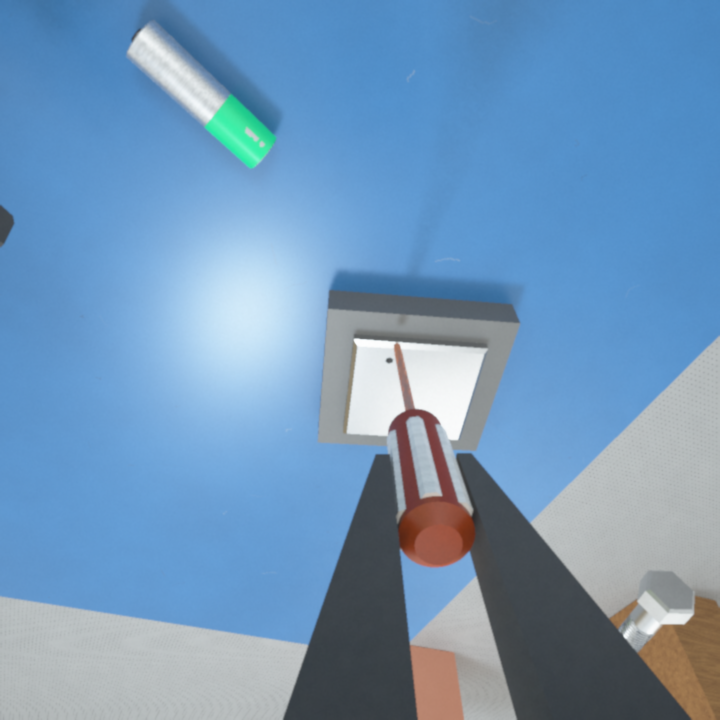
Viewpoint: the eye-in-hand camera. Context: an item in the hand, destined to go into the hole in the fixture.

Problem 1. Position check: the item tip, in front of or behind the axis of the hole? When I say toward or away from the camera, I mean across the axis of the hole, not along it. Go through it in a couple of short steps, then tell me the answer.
Tip at [396, 346], hole at [389, 360]
Gap along the axis ≈ 2.8 mm
Pushed straight in, it lands at [396, 342]
Its miss has a component of 17.7 px toward the viewer
Scale that way ≈ 1.83 px/mm
Offset = 17.7 / 1.83 = 9.7 mm
Answer: in front
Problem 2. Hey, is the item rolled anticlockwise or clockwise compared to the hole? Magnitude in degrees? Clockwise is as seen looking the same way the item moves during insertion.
Hard to tell from this view: probably between 1° anticlockwise and 41° anticlockwise. A closer look or another angle would help.
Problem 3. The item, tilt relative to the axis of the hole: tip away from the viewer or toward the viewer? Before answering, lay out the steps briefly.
If it were straight, the item would be seen about 38° from end-on
It's seen about 17° from end-on
Its tail end leans 38 - 17 = 21° toward the viewer, so its tip points away from the viewer
Answer: away
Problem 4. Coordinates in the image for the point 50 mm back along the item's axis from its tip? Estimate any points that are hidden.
[406, 389]
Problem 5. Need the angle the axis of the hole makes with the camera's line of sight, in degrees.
39°
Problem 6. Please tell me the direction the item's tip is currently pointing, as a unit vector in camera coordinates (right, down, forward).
[0.00, -0.31, 0.95]
